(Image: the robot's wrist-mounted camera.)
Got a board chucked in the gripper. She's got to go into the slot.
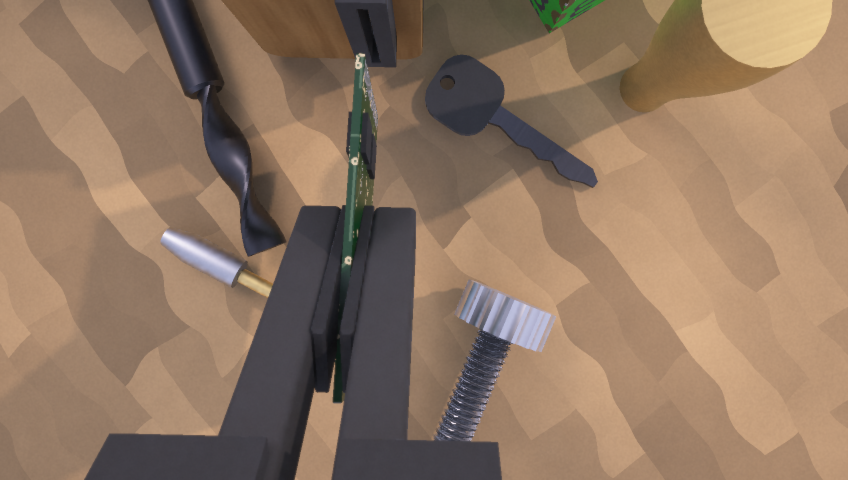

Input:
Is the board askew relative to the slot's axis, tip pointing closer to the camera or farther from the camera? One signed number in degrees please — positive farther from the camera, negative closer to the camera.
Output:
7
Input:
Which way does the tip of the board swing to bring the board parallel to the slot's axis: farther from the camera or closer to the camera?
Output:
Closer
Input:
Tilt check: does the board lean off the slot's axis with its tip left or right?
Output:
Right
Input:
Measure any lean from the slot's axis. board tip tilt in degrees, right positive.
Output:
2
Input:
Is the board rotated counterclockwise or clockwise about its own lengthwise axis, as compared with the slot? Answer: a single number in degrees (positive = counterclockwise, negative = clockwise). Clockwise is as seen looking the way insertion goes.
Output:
0
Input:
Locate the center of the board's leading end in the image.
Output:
(368, 88)
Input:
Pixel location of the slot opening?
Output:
(370, 39)
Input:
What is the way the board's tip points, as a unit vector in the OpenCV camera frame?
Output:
[0.05, -0.99, 0.12]
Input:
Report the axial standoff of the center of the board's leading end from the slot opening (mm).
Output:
10.4
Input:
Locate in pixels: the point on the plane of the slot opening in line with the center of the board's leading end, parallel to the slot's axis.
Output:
(369, 38)
